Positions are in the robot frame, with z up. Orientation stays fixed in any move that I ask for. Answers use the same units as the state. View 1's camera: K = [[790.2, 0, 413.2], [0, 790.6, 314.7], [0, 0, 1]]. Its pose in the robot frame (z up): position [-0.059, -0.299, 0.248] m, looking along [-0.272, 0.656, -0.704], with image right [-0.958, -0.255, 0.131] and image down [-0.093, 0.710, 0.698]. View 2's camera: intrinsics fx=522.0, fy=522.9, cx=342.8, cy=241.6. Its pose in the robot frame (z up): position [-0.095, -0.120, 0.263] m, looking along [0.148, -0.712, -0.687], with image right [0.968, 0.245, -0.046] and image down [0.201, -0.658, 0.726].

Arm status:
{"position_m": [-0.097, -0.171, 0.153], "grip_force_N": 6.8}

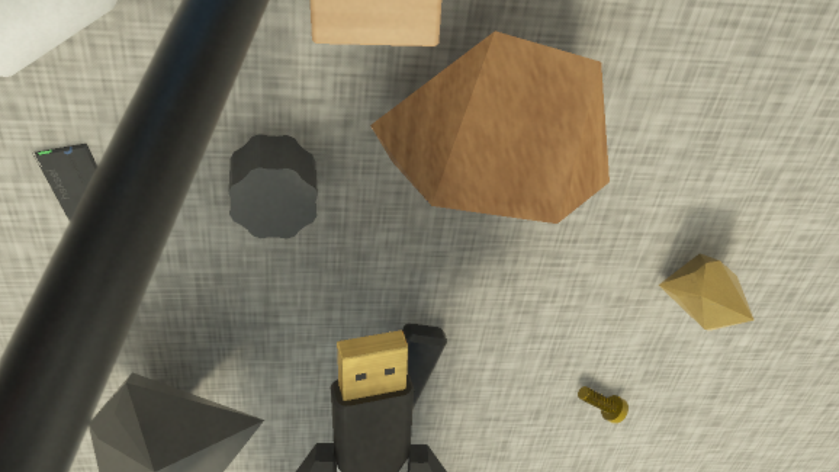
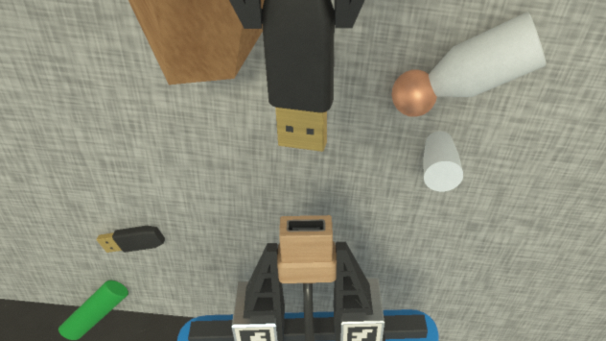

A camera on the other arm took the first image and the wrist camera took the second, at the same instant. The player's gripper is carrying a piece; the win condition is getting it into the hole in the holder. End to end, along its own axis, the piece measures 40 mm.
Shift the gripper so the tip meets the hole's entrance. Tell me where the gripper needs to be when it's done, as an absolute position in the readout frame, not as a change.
[-0.088, -0.219, 0.134]
